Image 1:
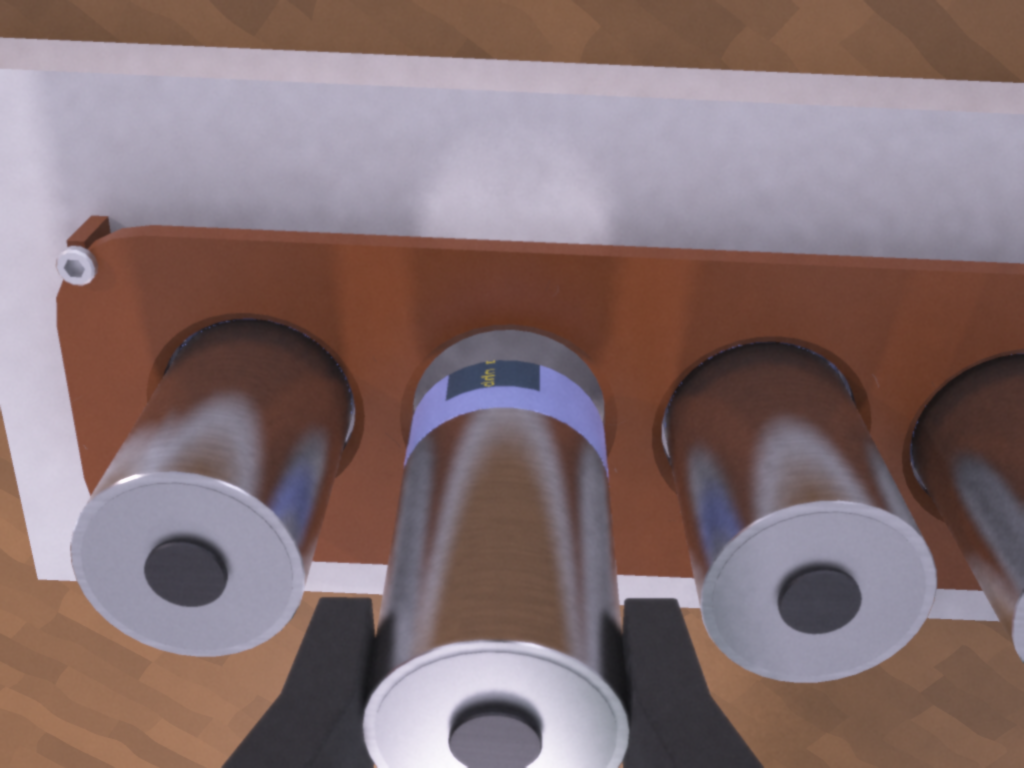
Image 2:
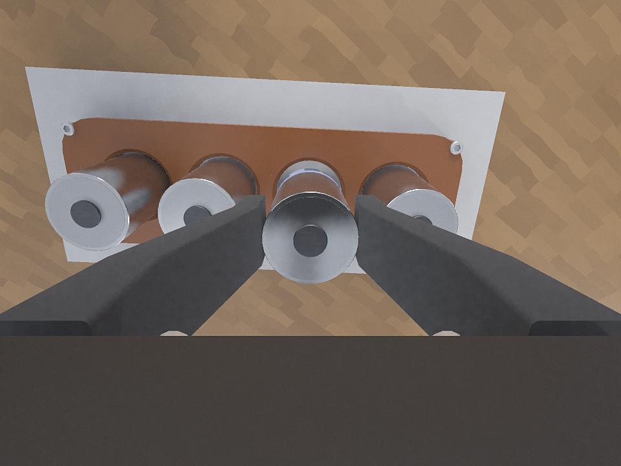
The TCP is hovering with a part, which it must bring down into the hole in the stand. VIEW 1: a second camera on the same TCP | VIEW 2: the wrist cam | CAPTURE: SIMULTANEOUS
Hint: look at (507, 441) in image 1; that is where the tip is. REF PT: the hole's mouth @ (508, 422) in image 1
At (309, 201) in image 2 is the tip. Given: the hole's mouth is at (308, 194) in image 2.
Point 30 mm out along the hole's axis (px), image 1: (505, 524)
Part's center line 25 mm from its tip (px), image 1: (503, 540)
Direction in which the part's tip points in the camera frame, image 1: [0.02, -0.55, 0.83]
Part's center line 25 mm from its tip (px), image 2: (309, 213)
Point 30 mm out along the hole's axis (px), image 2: (309, 212)
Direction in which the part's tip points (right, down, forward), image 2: [-0.01, -0.29, 0.96]
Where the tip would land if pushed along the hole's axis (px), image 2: (309, 196)
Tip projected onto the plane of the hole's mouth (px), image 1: (507, 416)
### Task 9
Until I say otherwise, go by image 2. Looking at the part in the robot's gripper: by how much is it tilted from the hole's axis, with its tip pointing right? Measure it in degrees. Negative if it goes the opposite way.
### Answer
-0.3
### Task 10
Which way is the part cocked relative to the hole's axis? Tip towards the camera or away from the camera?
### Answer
Away
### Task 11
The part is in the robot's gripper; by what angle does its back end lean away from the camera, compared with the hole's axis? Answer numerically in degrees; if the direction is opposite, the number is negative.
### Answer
-4.3
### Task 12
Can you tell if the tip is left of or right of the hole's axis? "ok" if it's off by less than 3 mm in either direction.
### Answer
ok
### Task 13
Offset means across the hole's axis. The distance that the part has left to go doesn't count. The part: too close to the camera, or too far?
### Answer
Too far
